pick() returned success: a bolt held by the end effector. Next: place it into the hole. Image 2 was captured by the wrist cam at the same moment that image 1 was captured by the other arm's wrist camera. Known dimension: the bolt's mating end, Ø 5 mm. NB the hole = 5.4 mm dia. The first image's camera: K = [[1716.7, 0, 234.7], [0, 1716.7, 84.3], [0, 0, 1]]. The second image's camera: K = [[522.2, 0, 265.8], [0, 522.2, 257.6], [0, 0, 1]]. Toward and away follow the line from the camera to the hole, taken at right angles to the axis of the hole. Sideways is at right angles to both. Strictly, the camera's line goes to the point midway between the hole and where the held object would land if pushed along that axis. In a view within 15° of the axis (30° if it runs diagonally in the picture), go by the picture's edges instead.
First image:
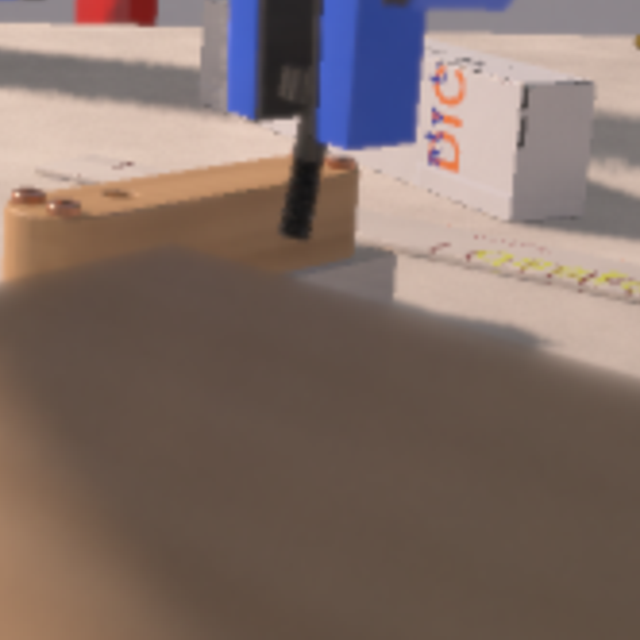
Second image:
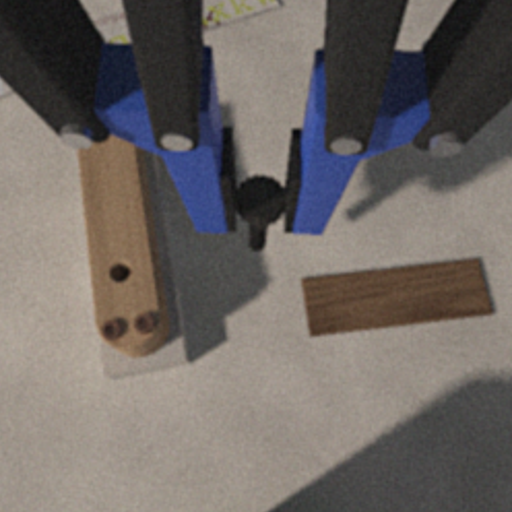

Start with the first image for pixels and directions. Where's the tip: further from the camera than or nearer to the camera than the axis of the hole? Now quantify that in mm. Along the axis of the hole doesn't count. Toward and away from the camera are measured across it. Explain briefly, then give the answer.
The first image: tip at (293, 236), hole at (120, 194)
The second image: tip at (256, 243), hole at (120, 271)
Let g be the gap along the axis, d the offset away from the first image's camera, and s the offset to the right in the first image
s ≈ 26.6 mm
In the first image it looks -4.9 mm out along the axis: 0.97 g + 0.23 d - 0.01 s = -4.9
In the second image it looks -16.1 mm out along the axis: 0.38 g + 0.89 d + 0.25 s = -16.1
Solving: g = 1.4 mm, d = -26.2 mm
=> Nearer, 26.2 mm
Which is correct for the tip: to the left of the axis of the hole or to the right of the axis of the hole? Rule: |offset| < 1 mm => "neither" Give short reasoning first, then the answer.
Tip at (293, 236), hole at (120, 194)
Gap along the axis ≈ 1.5 mm
Pushed straight in, it lands at (292, 246)
Its miss has a component of 174.7 px to the right
Scale that way ≈ 6.57 px/mm
Offset = 174.7 / 6.57 = 26.6 mm
=> Right
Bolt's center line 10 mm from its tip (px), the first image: (306, 169)
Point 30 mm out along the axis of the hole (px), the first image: (129, 7)
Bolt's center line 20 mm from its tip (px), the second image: (260, 205)
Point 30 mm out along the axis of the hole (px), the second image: (86, 229)
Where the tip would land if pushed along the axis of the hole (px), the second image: (256, 245)
